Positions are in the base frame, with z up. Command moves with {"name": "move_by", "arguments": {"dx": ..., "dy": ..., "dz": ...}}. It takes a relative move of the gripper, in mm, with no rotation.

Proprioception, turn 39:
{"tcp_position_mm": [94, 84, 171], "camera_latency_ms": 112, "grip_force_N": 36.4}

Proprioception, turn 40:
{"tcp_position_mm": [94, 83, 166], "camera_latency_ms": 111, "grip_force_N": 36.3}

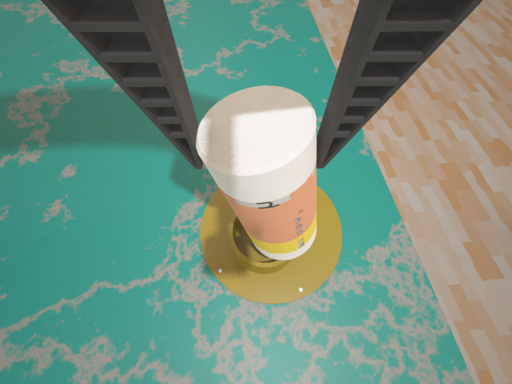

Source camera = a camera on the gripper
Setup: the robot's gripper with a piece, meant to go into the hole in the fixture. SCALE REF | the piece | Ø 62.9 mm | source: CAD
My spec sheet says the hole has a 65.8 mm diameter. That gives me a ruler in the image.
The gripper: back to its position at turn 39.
{"name": "move_by", "arguments": {"dx": 0, "dy": 1, "dz": 5}}
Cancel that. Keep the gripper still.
{"name": "move_by", "arguments": {"dx": 0, "dy": 0, "dz": 0}}
